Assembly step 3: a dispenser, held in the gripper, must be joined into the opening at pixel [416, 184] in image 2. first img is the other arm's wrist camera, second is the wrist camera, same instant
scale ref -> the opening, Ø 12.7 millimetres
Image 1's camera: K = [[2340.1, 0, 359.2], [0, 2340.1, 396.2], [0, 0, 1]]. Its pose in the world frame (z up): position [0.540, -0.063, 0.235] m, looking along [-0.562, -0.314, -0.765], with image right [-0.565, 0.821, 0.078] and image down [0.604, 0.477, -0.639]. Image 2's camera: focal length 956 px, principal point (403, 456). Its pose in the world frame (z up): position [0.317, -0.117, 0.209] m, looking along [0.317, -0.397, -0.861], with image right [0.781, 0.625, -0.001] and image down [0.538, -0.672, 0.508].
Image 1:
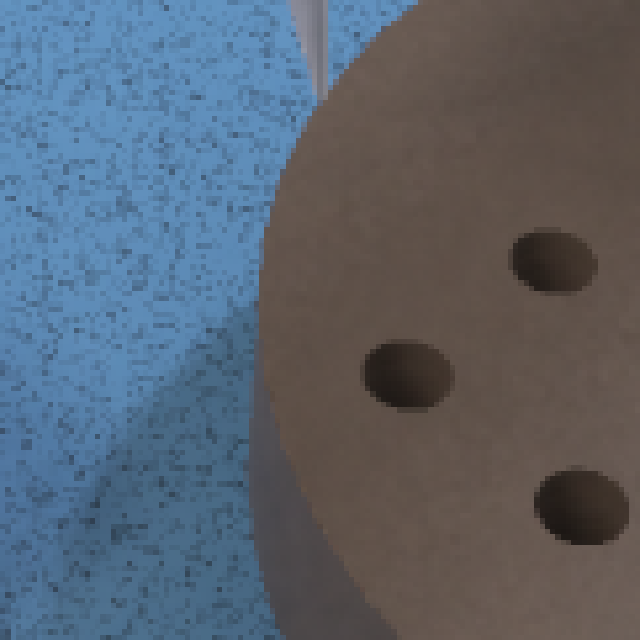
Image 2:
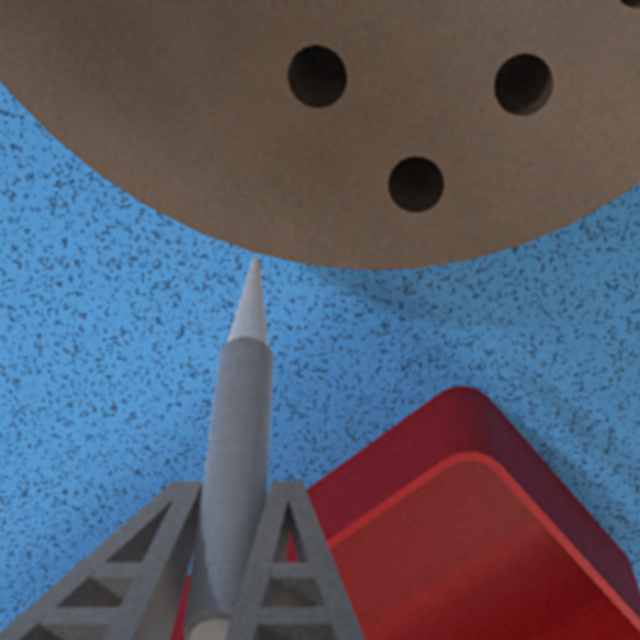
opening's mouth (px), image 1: (408, 374)
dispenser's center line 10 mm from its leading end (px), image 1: (314, 45)

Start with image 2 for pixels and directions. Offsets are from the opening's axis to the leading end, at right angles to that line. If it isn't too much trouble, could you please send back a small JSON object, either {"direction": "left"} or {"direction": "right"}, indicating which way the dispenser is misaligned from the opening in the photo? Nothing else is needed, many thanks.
{"direction": "left"}

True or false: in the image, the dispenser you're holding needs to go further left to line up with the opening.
False
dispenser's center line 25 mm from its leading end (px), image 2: (249, 324)
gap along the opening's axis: 19.7 mm
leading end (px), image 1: (322, 95)
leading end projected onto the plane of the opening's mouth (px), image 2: (267, 232)

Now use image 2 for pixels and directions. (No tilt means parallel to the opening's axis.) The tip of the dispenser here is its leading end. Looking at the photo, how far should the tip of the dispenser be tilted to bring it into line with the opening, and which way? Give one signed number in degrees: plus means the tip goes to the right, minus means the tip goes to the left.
6°

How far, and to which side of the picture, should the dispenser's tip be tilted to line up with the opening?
6° to the right
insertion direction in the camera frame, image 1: [-0.08, 0.64, 0.77]
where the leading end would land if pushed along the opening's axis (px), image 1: (313, 195)
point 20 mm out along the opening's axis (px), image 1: (422, 275)

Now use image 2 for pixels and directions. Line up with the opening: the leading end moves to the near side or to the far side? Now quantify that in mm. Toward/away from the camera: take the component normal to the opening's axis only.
near side, 18.4 mm

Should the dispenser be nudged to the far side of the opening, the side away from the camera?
No
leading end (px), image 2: (255, 261)

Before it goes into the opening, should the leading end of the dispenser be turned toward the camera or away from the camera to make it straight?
away

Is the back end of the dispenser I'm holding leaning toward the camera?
No.
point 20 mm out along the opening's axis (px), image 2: (417, 210)
